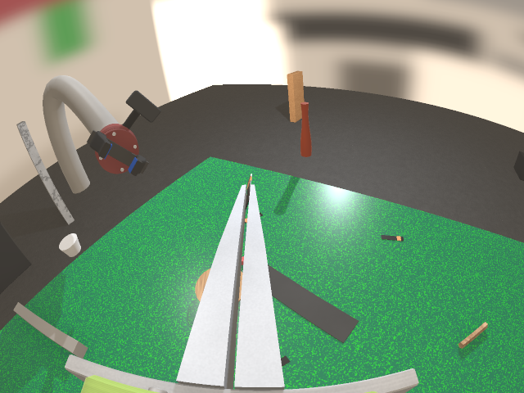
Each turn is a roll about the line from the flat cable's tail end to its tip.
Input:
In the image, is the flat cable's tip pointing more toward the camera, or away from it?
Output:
away
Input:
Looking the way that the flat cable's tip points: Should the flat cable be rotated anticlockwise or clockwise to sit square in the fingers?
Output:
anticlockwise
